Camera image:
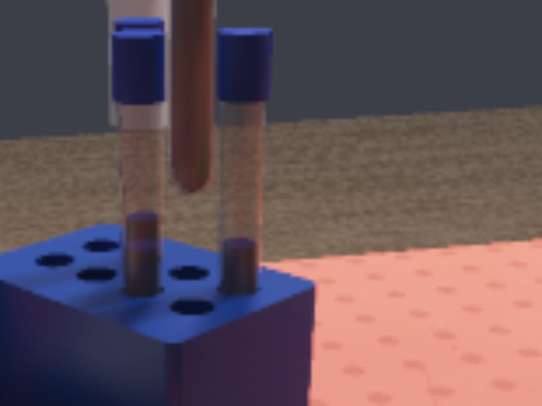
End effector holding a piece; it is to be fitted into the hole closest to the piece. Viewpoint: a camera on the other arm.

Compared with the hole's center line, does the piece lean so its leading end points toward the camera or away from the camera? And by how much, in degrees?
0 degrees
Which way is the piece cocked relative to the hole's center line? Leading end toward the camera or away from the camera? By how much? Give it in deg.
0 degrees
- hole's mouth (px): [192, 306]
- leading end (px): [191, 195]
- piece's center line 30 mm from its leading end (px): [191, 45]
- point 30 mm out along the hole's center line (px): [192, 170]
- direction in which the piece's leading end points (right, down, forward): [0.03, 0.90, 0.44]
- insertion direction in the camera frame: [0.02, 0.90, 0.44]
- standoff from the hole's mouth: 24.8 mm
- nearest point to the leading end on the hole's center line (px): [192, 195]
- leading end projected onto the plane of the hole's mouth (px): [190, 306]
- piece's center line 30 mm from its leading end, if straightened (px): [192, 45]
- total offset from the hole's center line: 0.3 mm
